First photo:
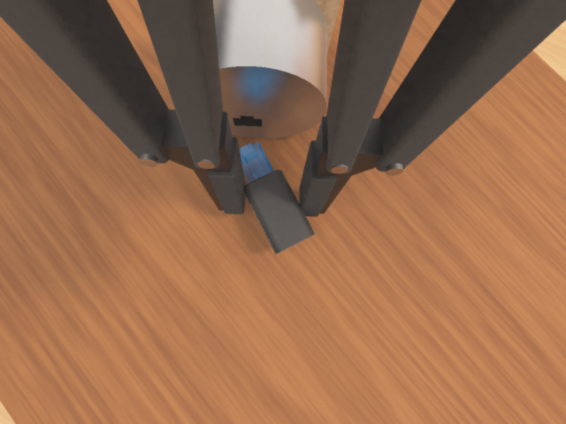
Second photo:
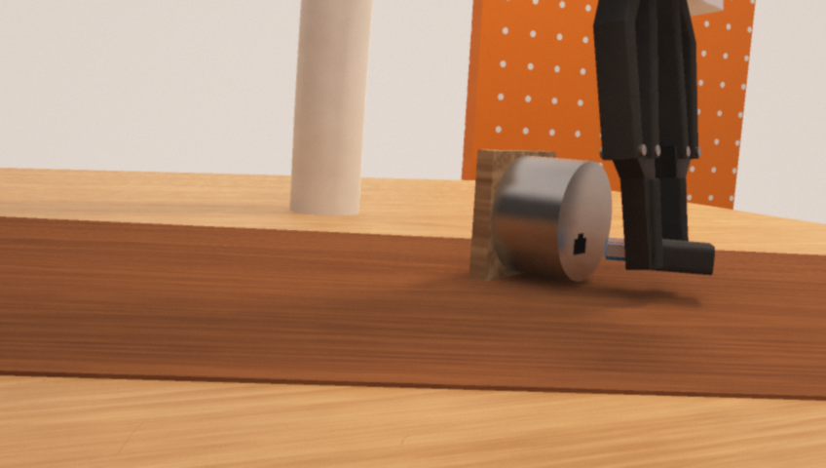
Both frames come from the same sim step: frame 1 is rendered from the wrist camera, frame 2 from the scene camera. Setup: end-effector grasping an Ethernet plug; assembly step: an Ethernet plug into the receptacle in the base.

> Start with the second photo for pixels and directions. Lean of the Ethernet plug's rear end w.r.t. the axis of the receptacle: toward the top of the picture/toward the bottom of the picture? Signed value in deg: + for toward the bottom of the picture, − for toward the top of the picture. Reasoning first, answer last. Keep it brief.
Leading end at (605, 250)
30 mm back along its center line: (675, 256)
If it were straight, that would be at (671, 260)
The difference has a component of 4.6 px toward the top of the picture
At about 2.34 px/mm, that's 4.6 / 2.34 = 2.0 mm
Its rear end leans asin(2.0 / 30) = 4° that way, so its leading end points toward the bottom of the picture
So: -4

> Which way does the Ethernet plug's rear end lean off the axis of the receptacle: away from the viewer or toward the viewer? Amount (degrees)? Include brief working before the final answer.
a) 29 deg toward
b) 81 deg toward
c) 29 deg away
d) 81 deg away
If it were straight, the Ethernet plug would be seen about 66° from end-on
It's seen about 95° from end-on
Its rear end leans 95 - 66 = 29° away from the viewer, so its leading end points toward the viewer
So: c

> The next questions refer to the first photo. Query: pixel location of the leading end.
(246, 150)

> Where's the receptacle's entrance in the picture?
(247, 122)

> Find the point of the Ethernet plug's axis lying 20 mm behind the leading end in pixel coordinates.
(267, 191)

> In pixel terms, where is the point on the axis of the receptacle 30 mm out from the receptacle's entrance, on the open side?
(244, 190)

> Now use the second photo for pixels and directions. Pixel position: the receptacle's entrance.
(579, 246)

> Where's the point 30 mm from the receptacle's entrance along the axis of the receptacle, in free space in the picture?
(643, 255)

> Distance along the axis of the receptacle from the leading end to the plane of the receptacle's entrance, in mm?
12.4 mm

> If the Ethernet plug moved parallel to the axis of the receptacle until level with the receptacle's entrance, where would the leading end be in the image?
(579, 246)

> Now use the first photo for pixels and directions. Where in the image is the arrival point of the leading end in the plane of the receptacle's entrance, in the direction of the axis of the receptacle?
(247, 122)
